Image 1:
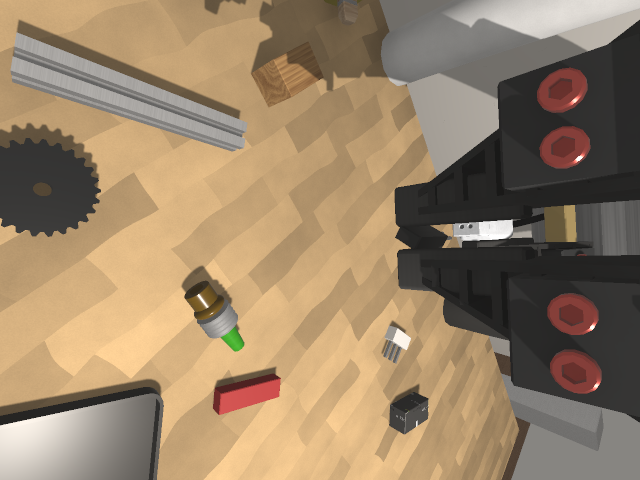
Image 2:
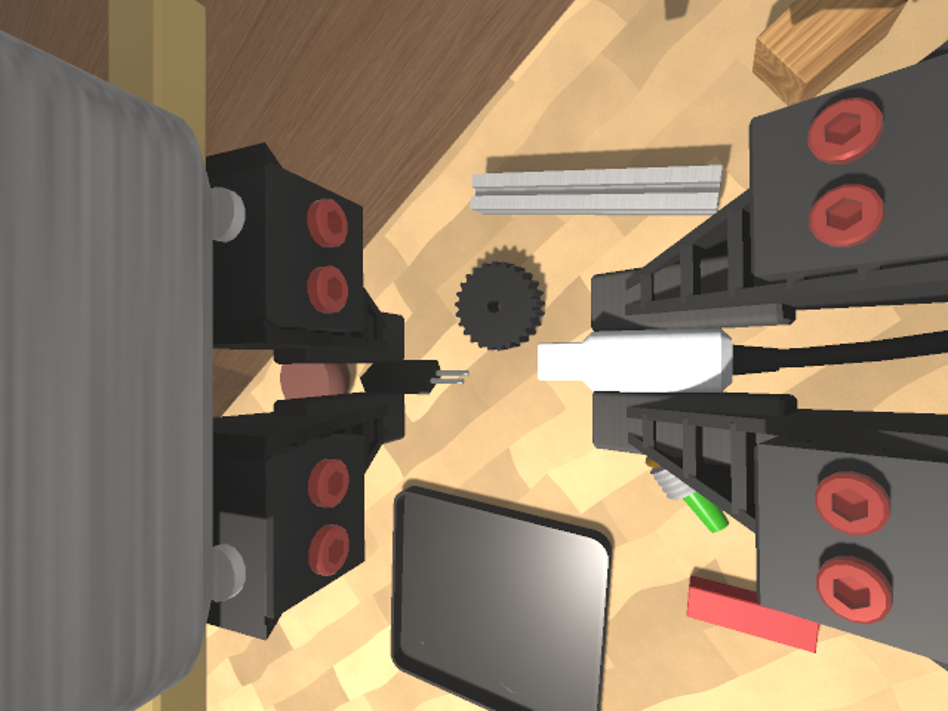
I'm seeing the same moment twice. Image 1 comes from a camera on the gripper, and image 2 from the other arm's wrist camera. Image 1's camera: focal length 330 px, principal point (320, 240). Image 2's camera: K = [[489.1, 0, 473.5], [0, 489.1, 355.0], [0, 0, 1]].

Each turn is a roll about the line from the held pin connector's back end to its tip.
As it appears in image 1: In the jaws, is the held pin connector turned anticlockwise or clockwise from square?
Clockwise
